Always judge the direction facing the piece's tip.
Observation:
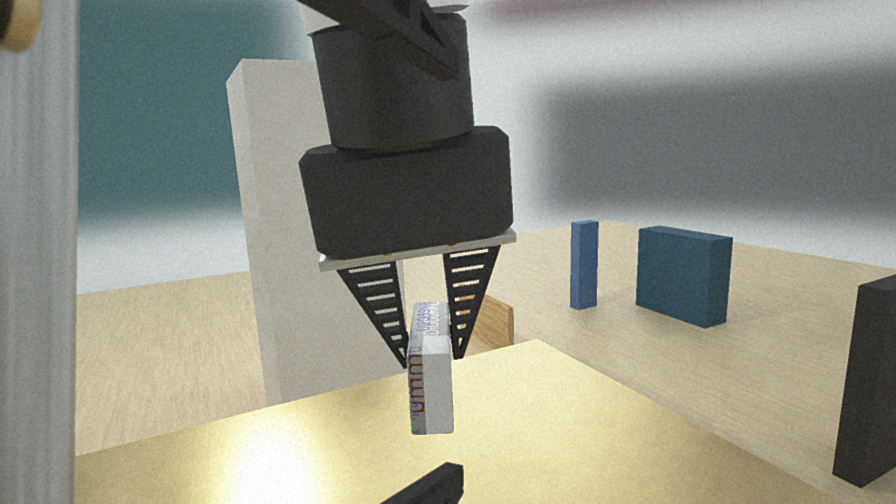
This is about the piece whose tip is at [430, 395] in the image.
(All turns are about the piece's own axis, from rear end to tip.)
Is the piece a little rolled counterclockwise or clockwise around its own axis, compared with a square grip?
Clockwise
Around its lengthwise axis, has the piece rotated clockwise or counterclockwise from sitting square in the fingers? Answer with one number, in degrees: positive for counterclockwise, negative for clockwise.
-5
